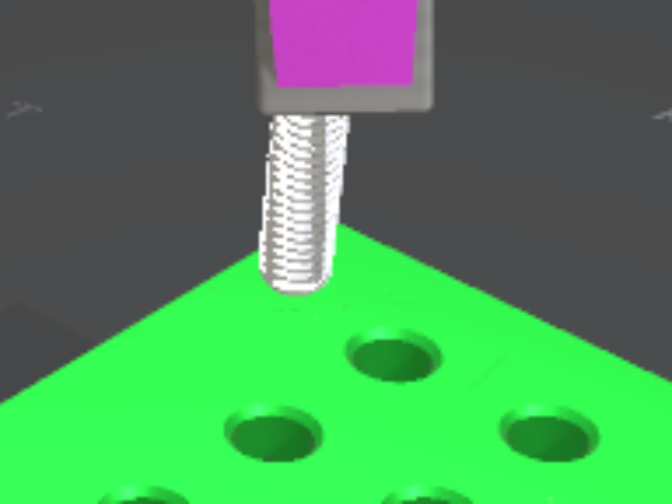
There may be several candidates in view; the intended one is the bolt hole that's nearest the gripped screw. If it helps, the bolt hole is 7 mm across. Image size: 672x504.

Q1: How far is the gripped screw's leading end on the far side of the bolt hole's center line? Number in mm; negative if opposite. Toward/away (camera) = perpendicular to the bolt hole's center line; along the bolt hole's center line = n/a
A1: 0
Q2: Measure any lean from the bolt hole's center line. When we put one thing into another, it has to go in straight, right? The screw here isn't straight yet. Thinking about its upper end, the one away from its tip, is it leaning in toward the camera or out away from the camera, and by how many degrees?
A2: In toward the camera, 20 degrees.
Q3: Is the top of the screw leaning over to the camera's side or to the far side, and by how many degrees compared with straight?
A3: To the camera's side, 20 degrees.
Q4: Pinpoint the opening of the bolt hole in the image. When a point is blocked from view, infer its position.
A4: [273, 432]
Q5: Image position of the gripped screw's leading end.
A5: [294, 269]
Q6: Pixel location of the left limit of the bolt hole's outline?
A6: [231, 429]
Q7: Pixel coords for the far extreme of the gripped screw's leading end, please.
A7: [297, 241]
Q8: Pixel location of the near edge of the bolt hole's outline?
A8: [271, 457]
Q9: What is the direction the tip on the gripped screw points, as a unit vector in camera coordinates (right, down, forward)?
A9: [0.03, 0.62, 0.78]
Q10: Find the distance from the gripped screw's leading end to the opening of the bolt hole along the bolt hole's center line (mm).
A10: 16 mm
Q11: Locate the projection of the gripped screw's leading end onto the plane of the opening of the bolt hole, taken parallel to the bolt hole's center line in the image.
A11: [281, 432]
